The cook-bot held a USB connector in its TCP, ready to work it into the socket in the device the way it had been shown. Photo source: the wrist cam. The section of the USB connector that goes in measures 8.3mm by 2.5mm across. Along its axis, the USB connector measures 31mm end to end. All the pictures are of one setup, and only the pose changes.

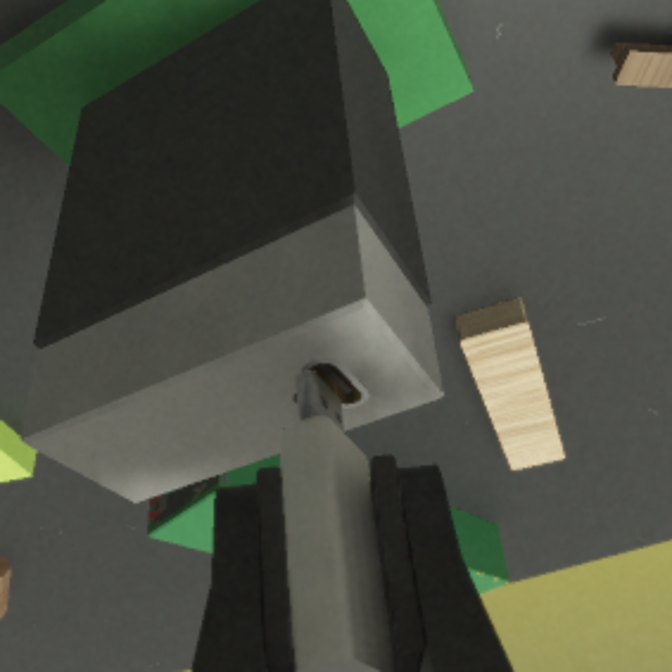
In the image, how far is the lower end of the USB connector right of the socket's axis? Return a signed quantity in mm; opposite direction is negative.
-2.0

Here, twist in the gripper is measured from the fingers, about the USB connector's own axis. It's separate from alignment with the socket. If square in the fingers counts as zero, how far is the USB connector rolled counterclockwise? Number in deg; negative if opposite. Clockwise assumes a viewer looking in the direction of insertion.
23

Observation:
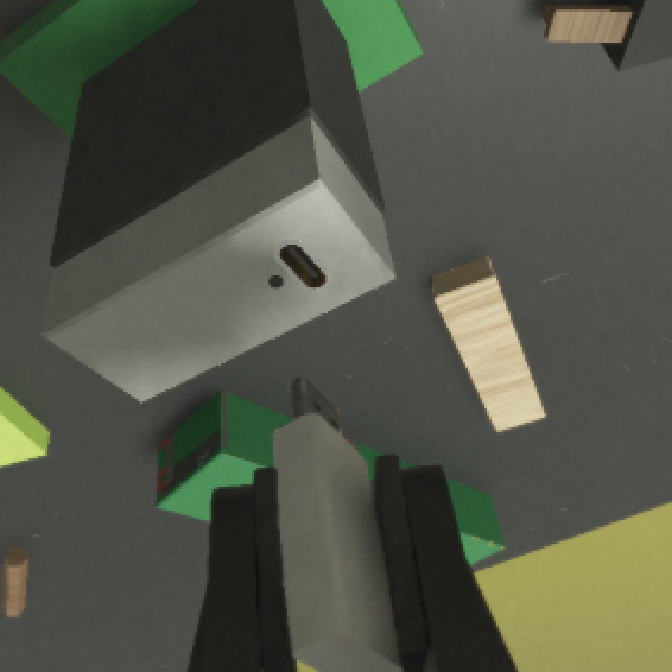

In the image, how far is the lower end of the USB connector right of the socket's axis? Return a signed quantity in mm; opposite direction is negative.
-0.6

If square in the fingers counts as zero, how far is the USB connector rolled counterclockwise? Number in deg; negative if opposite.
28
